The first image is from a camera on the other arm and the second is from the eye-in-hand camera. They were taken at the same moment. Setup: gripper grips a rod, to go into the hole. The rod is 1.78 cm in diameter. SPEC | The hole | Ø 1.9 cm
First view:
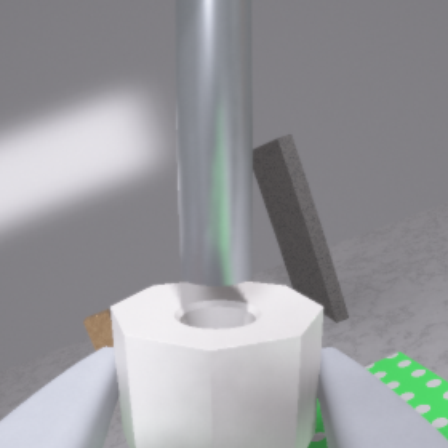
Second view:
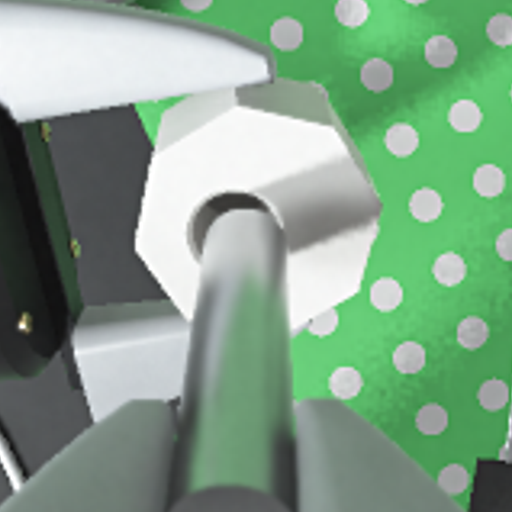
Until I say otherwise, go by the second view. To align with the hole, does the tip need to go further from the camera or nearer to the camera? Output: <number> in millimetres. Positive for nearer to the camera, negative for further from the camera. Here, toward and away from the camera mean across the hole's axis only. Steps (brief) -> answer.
The second view: tip at [245, 247], hole at [234, 234]
The first view: tip at [217, 275], hole at [217, 313]
Let g be the gap along the axis, d the offset away from the second view's camera, and s the offset to the right in the second view
s ≈ 2.2 mm
In the second view it looks 3.0 mm out along the axis: 0.37 g + 0.93 d - 0.01 s = 3.0
In the first view it looks 9.5 mm out along the axis: 0.94 g - 0.06 d + 0.32 s = 9.5
Solving: g = 9.3 mm, d = -0.5 mm
So: -0.5

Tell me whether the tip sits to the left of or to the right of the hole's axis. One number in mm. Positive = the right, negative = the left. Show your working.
Tip at [245, 247], hole at [234, 234]
Gap along the axis ≈ 9.3 mm
Pushed straight in, it lands at [245, 231]
Its miss has a component of 10.1 px to the right
Scale that way ≈ 4.53 px/mm
Offset = 10.1 / 4.53 = 2.2 mm
So: 2.2

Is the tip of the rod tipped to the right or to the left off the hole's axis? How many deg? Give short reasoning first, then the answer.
Tip at [245, 247]
50 mm back along its center line: [239, 361]
If it were straight, that would be at [251, 361]
The difference has a component of 11.5 px to the left
At about 5.95 px/mm, that's 11.5 / 5.95 = 1.9 mm
Its back end leans asin(1.9 / 50) = 2° that way, so its tip points to the right
So: Right, 2°

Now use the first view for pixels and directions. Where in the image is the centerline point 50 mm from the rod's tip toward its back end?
[213, 68]

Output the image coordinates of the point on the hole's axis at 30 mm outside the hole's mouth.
[216, 192]

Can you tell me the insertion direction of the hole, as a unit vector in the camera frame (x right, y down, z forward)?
[0.00, 0.96, 0.28]

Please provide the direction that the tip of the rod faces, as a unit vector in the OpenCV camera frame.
[0.01, 0.95, 0.32]

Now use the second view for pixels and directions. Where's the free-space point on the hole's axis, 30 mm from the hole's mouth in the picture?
[236, 291]

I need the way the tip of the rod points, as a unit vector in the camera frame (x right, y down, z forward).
[-0.02, -0.42, 0.91]

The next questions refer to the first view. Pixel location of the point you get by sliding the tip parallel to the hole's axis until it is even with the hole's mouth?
[217, 310]
